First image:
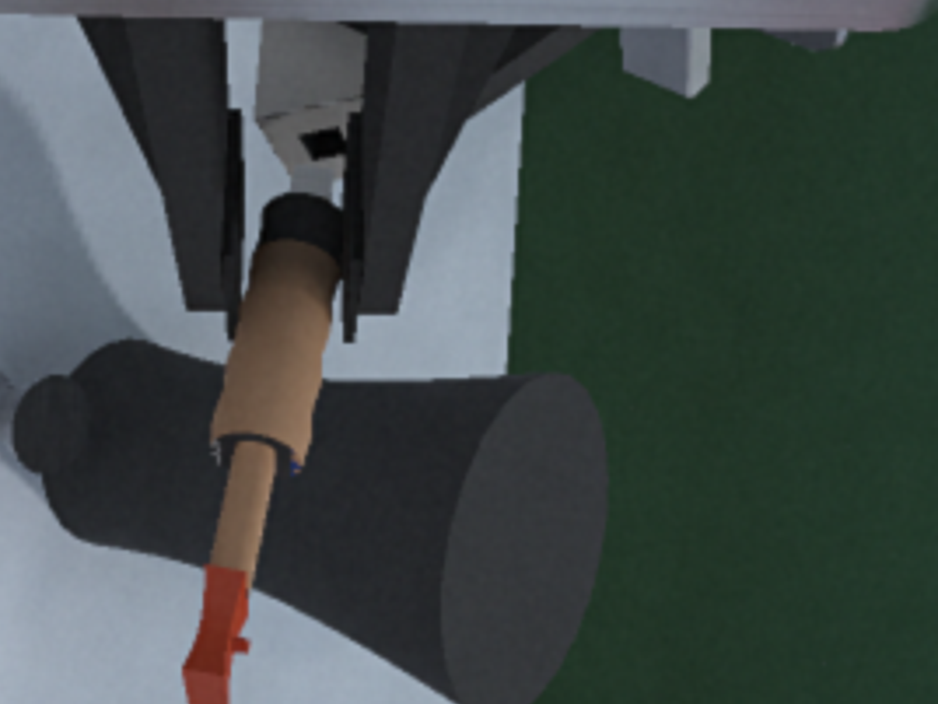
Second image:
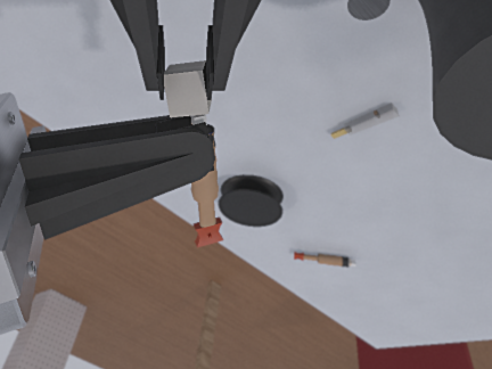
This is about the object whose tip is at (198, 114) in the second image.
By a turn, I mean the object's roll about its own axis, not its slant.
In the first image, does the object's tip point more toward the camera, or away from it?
away
